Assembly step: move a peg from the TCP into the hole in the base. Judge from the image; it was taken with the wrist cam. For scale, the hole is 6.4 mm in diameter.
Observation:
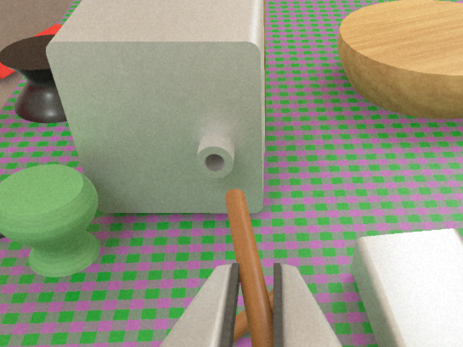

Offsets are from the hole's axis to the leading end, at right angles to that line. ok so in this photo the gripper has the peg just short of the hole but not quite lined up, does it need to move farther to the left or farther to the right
farther to the left
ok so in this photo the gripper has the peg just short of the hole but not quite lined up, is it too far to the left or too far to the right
too far to the right
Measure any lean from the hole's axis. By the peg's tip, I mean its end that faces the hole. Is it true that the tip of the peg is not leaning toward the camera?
Yes
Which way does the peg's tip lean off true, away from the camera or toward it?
Away
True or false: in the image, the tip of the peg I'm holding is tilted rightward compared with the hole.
False
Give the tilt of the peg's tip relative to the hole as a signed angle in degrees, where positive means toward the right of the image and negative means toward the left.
-9°
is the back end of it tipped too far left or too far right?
right
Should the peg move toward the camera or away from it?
away
